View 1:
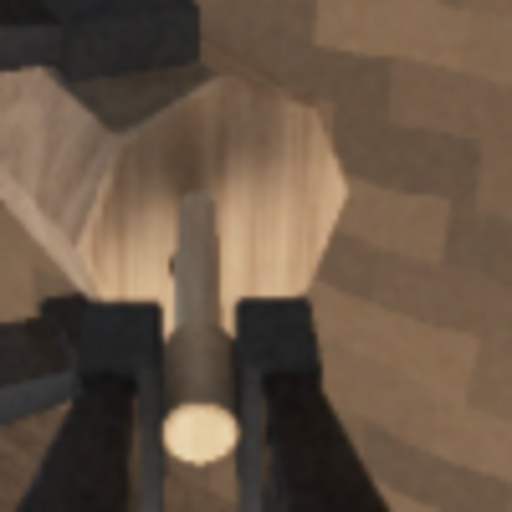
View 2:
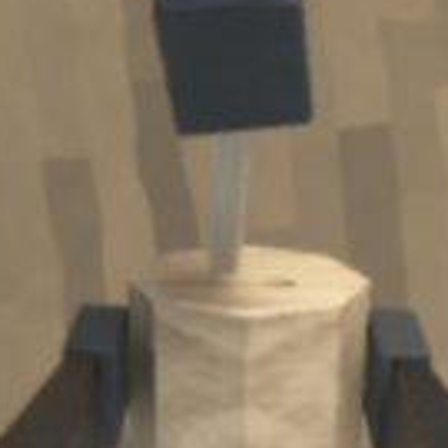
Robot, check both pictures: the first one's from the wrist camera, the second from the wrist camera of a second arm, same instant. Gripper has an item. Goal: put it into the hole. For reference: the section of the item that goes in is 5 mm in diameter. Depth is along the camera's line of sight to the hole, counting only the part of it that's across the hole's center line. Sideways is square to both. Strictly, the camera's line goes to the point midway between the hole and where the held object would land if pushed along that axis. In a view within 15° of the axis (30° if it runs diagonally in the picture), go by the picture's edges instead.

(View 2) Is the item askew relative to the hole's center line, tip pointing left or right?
Left
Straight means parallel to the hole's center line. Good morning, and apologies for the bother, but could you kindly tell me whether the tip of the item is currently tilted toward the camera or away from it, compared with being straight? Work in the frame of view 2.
Away
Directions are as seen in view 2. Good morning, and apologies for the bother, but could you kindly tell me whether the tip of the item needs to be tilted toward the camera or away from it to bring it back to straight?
Toward
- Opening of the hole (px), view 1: [187, 262]
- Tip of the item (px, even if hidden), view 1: [196, 207]
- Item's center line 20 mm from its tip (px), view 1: [198, 299]
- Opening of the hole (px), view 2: [279, 283]
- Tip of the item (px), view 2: [223, 267]
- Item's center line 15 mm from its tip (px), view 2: [228, 187]
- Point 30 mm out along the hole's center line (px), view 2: [284, 80]
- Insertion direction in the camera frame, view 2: [-0.02, 0.95, 0.30]
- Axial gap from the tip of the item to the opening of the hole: 2.3 mm
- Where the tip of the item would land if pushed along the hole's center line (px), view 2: [223, 282]
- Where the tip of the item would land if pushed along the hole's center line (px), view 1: [188, 199]
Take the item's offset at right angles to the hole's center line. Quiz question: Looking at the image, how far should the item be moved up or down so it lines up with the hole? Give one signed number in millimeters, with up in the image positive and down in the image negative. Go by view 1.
-5.6 mm
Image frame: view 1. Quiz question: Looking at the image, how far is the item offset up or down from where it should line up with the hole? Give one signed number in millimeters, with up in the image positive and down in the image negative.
+5.6 mm
